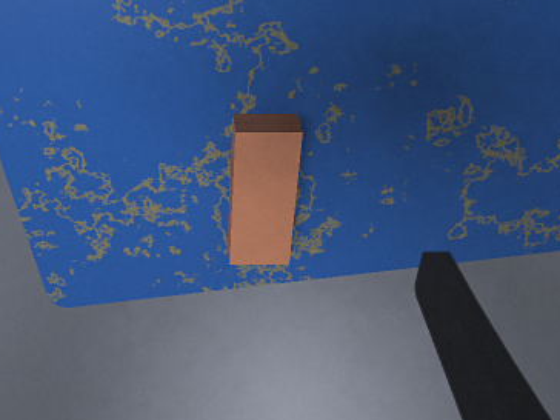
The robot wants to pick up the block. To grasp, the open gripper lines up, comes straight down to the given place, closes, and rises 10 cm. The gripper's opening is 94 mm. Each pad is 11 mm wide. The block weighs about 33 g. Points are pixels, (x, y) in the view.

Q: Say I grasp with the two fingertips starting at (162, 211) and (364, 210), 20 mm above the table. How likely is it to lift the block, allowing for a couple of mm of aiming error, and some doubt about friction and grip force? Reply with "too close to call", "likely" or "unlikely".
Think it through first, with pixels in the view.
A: Way in: clear.
Between the pads: nothing. They close 4 mm short of it.
Answer: unlikely
